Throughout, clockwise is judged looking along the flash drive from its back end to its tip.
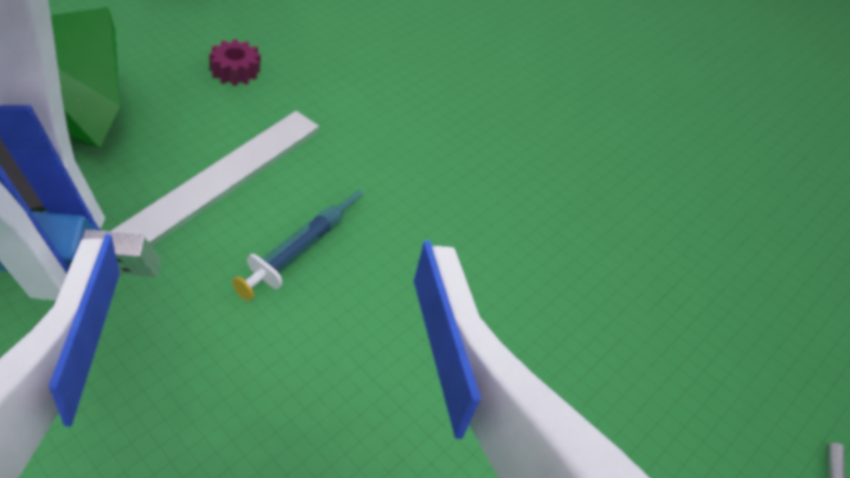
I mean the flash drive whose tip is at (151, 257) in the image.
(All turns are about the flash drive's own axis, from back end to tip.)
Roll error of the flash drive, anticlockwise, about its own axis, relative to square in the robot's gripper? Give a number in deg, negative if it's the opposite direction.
-17
